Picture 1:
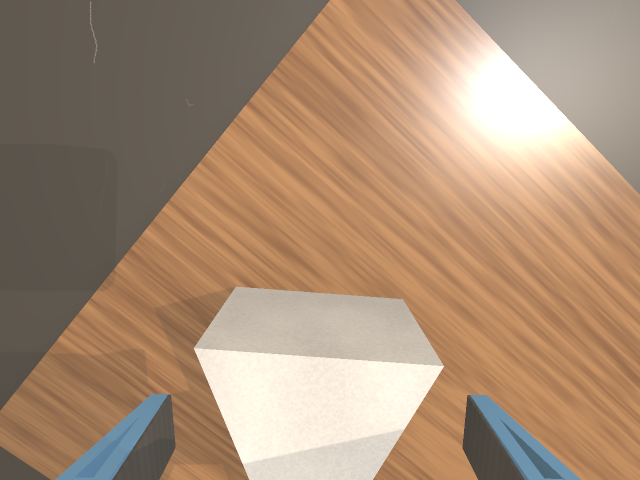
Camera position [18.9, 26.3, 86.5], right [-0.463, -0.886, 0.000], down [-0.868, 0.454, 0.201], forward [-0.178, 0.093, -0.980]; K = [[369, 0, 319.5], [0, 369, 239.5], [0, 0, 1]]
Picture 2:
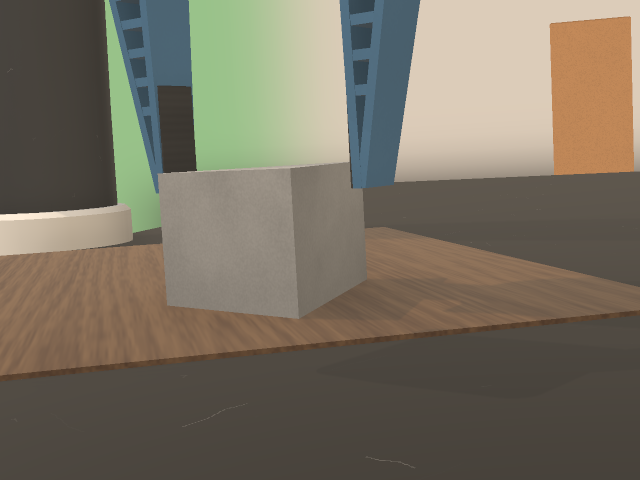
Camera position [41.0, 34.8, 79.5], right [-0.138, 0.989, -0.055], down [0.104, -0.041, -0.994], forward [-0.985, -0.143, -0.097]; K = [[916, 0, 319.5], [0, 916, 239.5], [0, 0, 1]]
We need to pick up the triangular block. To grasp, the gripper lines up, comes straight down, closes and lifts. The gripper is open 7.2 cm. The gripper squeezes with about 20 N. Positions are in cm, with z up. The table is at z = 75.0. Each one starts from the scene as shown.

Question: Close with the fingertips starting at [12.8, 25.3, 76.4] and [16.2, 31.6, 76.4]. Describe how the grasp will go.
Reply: It's held firmly, and lifts cleanly.

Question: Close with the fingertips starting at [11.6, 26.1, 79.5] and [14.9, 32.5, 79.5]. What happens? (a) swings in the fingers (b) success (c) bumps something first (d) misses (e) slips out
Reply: d

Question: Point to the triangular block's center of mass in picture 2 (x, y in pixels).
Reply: [276, 233]
